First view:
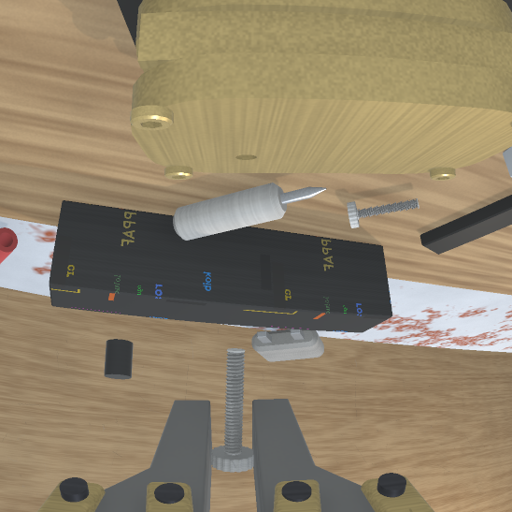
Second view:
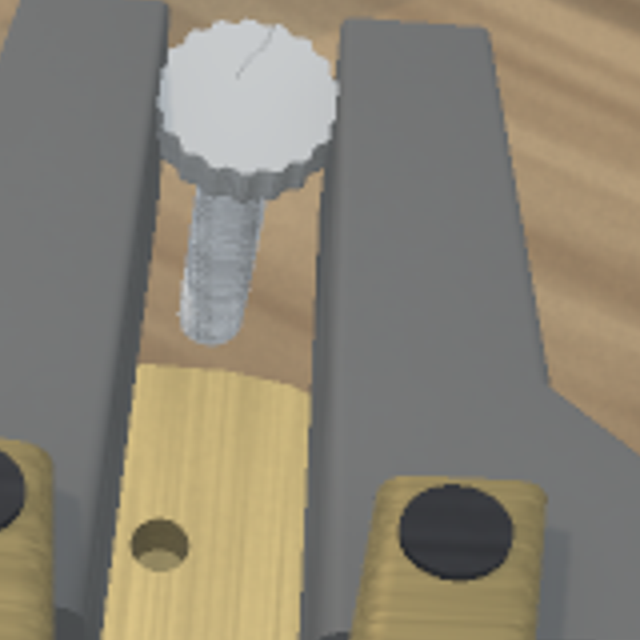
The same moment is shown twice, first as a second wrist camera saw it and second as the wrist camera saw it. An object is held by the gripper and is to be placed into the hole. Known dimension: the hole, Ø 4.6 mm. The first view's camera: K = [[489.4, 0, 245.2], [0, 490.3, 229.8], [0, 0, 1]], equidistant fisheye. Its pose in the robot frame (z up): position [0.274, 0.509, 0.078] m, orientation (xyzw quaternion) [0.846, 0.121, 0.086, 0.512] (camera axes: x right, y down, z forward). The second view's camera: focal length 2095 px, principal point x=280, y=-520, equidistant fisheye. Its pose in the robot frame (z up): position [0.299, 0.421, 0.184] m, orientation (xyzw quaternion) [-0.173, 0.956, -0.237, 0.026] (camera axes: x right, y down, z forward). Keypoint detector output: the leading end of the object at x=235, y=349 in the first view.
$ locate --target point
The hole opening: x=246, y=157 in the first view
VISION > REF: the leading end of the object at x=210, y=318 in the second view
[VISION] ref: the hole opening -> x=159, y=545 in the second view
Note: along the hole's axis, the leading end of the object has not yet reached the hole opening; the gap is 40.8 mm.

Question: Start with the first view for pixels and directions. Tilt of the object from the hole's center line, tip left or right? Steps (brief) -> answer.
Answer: Tip at x=235, y=349
20 mm back along its center line: x=233, y=439
If it were straight, that would be at x=237, y=439
The difference has a component of 3.9 px left
At about 4.65 px/mm, that's 3.9 / 4.65 = 0.8 mm
Its rear end leans asin(0.8 / 20) = 2° that way, so its tip points right
So: right

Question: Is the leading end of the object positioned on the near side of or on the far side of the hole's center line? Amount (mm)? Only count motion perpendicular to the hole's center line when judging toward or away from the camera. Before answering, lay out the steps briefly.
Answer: The first view: tip at x=235, y=349, hole at x=246, y=157
The second view: tip at x=210, y=318, hole at x=159, y=545
Let g be the gap along the axis, d the offset away from the first view's camera, and s the offset to the right in the first view
s ≈ -2.6 mm
In the first view it looks 39.6 mm out along the axis: 0.97 g + 0.24 d = 39.6
In the second view it looks 14.2 mm out along the axis: 0.34 g + 0.94 d + 0.04 s = 14.2
Solving: g = 40.7 mm, d = 0.5 mm
So: far side, 0.5 mm

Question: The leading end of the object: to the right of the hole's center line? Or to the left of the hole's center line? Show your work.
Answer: Tip at x=235, y=349, hole at x=246, y=157
Gap along the axis ≈ 40.8 mm
Pushed straight in, it lands at x=233, y=157
Its miss has a component of 12.3 px left
Scale that way ≈ 4.65 px/mm
Offset = 12.3 / 4.65 = 2.6 mm
So: left
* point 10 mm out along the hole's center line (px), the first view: x=246, y=203
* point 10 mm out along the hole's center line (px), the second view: x=161, y=499
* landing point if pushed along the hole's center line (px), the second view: x=194, y=544
